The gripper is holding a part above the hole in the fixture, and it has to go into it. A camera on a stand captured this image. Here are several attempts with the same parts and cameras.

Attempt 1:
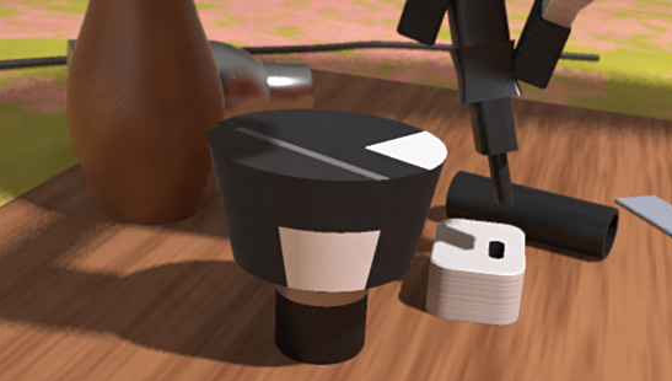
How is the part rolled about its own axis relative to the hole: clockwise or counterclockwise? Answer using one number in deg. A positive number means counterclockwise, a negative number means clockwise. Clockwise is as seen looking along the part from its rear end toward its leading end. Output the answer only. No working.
9
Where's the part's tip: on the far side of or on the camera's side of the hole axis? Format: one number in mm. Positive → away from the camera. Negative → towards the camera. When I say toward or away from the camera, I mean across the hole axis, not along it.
-2.1
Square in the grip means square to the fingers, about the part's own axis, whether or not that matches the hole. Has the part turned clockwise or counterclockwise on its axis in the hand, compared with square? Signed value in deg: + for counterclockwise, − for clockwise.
3
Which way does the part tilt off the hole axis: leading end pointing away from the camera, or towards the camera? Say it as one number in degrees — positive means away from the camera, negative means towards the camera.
-11
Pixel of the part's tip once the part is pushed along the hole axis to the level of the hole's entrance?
(497, 252)

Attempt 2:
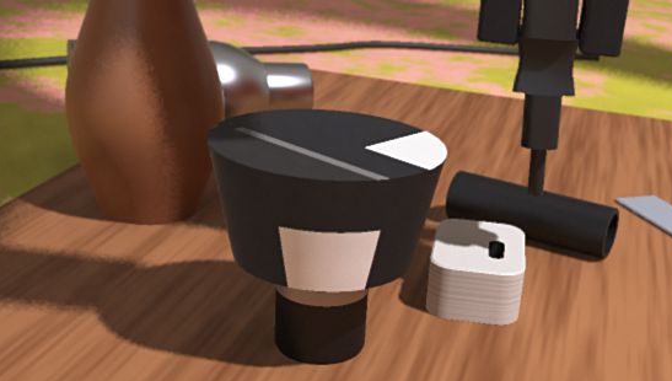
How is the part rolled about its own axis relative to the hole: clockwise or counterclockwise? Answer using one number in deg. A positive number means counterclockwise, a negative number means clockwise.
-2
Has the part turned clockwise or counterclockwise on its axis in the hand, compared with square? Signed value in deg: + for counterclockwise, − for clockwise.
-2
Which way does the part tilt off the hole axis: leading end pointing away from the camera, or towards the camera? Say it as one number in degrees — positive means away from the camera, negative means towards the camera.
-1
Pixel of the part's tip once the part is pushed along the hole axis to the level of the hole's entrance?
(526, 253)

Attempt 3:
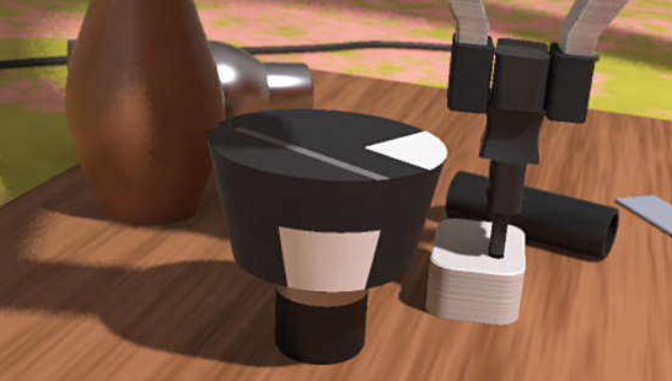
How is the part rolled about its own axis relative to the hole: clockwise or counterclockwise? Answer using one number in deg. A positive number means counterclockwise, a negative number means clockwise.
0
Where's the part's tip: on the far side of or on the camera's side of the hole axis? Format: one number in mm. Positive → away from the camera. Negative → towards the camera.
0.0
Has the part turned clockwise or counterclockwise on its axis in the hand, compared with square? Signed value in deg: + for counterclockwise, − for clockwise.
-5
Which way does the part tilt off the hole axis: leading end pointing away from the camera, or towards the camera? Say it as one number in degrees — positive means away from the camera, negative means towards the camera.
0
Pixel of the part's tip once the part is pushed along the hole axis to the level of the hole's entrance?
(496, 249)

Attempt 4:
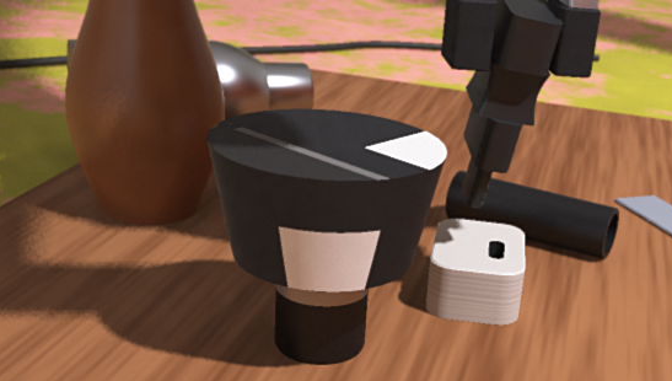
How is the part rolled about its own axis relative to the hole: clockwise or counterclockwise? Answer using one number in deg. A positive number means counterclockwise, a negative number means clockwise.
14
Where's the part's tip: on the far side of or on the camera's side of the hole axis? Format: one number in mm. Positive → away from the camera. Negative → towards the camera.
3.9
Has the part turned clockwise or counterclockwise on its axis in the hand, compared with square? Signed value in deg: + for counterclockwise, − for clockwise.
-1
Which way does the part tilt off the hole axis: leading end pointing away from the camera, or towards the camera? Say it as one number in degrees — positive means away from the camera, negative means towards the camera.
6
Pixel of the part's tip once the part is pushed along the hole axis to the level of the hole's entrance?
(466, 240)

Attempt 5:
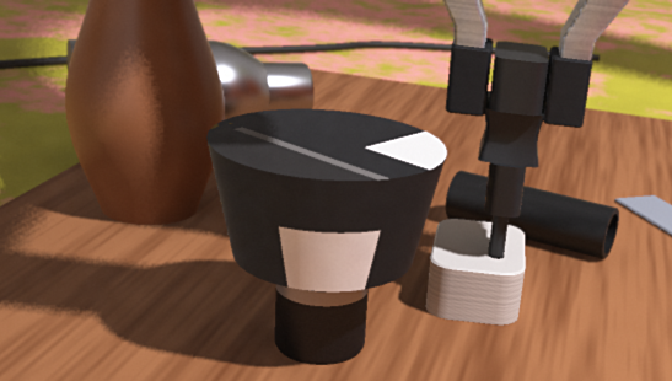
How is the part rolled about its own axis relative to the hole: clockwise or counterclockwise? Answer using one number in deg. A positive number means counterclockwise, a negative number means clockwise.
0
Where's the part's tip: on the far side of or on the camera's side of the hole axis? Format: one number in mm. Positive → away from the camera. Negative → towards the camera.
0.0
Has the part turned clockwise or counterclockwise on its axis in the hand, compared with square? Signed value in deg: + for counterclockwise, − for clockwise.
0
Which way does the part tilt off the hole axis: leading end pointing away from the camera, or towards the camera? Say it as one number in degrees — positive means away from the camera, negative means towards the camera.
0
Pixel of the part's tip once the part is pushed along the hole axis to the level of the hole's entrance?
(496, 249)
